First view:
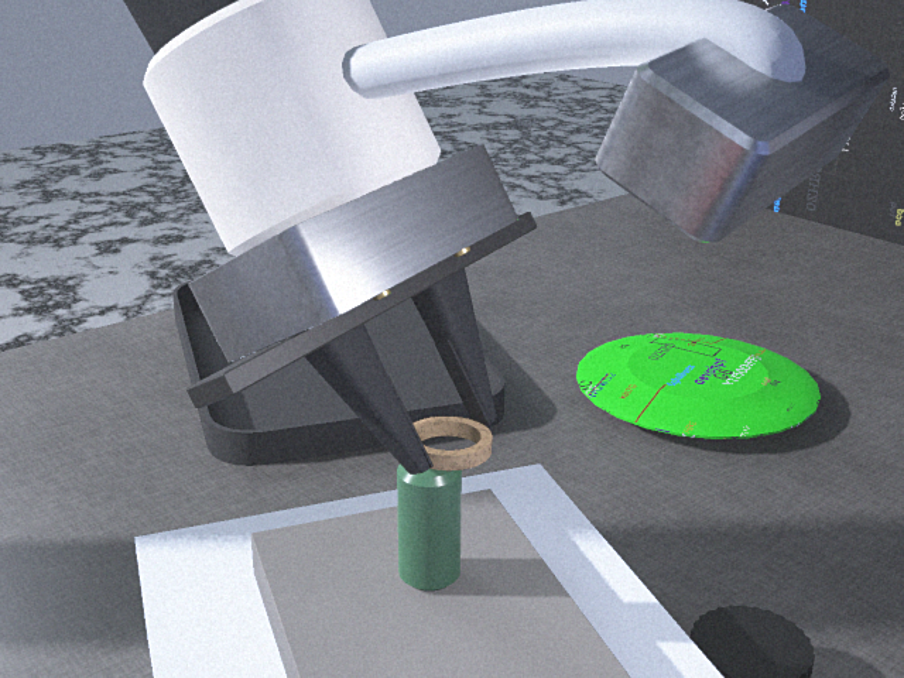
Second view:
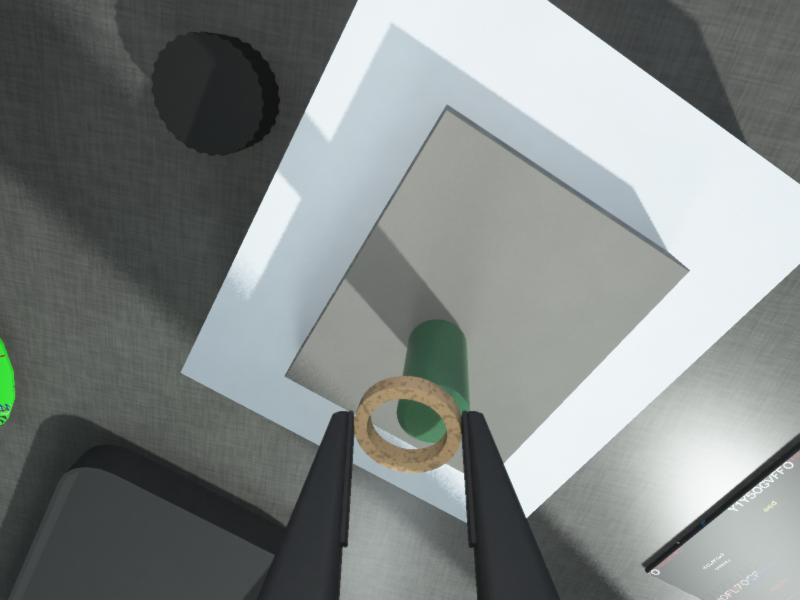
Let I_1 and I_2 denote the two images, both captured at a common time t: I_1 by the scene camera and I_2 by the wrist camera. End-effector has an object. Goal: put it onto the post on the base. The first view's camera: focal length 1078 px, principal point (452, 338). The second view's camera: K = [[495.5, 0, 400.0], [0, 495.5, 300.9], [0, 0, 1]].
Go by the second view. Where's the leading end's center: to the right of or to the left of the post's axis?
Left

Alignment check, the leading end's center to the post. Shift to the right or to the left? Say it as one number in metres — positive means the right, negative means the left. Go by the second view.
0.0059

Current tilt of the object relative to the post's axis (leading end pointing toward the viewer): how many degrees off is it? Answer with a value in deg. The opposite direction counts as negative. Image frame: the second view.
1

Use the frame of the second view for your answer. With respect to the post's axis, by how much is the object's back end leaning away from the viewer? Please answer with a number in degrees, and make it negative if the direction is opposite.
1

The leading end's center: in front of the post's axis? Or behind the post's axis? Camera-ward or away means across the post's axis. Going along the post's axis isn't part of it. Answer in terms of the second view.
In front

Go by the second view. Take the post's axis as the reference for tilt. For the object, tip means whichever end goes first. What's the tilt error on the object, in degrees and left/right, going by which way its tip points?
2° right

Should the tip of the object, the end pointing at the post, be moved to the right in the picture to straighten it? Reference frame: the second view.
No
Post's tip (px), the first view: (429, 464)
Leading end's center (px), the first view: (447, 450)
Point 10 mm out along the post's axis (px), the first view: (429, 433)
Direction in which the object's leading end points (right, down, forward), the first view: [-0.02, 0.93, 0.36]
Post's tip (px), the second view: (432, 419)
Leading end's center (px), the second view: (409, 418)
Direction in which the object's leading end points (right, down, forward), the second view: [0.14, -0.43, 0.89]
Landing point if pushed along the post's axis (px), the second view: (410, 411)
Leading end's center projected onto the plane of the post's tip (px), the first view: (447, 458)

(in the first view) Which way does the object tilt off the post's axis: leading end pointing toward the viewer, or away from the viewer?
Toward

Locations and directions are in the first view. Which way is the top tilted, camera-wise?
Away from the camera.
